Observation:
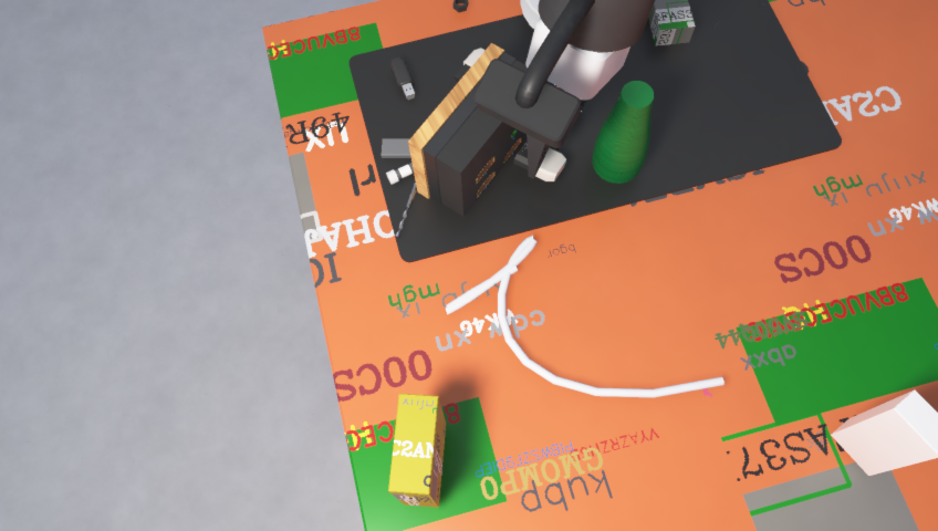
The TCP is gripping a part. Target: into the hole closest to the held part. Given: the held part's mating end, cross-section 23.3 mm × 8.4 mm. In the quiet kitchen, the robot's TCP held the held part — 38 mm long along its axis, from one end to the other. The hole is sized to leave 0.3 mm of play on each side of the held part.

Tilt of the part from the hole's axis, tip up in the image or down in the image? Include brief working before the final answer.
Tip at x=520, y=151
30 mm back along its center line: x=552, y=166
If it were straight, that would be at x=550, y=169
The difference has a component of 3.4 px up in the image
At about 1.22 px/mm, that's 3.4 / 1.22 = 2.8 mm
Its tail end leans asin(2.8 / 30) = 5° that way, so its tip points down in the image
Answer: Down
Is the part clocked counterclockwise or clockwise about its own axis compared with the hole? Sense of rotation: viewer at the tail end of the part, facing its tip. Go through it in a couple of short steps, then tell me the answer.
Across its tip, its midline runs from x=514, y=159 to x=526, y=143
Matched to the hole, that would run from x=513, y=162 to x=526, y=140
So it's rolled about 17° clockwise
Answer: Clockwise
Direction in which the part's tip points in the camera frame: [-0.87, -0.45, 0.20]
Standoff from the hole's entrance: 7.2 mm
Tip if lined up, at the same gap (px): x=519, y=153
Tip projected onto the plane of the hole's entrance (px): x=513, y=147
